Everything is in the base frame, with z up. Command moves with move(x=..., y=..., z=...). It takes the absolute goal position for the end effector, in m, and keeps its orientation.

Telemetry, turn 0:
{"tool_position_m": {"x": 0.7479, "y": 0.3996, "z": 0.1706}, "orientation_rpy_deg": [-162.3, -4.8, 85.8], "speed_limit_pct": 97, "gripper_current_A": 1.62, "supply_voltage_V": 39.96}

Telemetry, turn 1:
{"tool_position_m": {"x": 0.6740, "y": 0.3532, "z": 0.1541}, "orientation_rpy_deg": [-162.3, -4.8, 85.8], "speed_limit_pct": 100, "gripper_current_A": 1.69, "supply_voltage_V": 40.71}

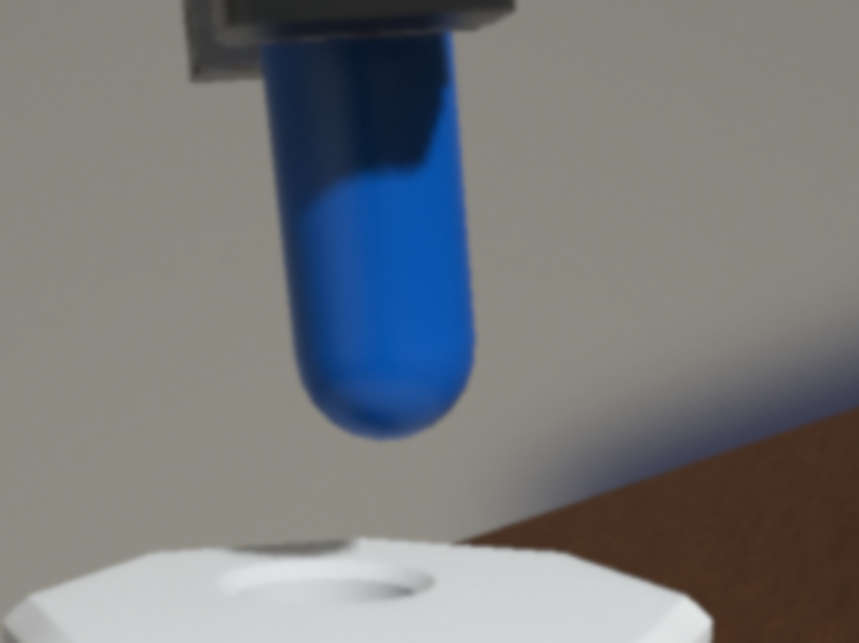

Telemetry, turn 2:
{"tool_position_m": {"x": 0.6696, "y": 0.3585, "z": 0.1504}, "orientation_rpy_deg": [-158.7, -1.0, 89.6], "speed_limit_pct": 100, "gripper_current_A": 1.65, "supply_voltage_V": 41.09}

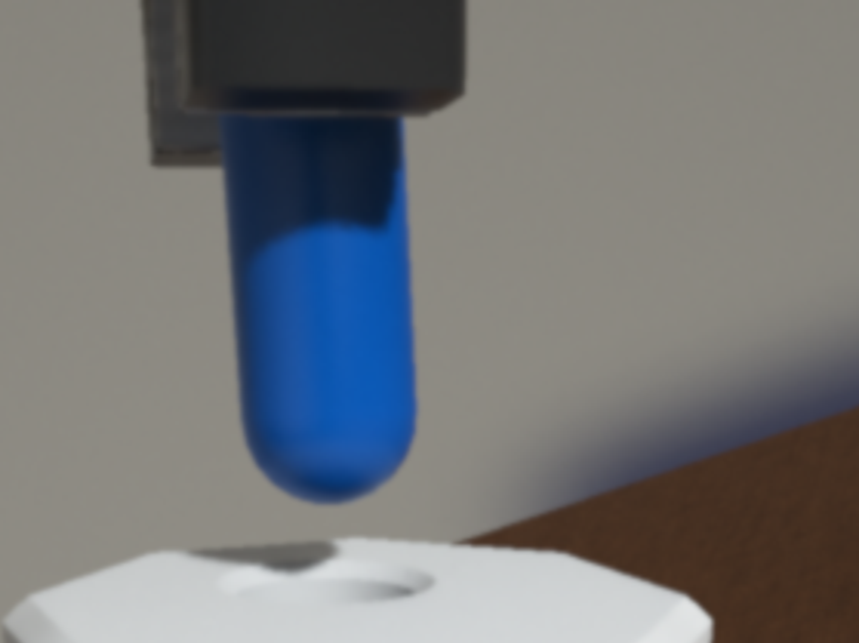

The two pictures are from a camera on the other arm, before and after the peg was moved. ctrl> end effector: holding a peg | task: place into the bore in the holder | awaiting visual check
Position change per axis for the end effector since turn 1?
{"x": -0.0044, "y": 0.0053, "z": -0.0037}
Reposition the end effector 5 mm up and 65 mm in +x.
move(x=0.7346, y=0.3585, z=0.1554)
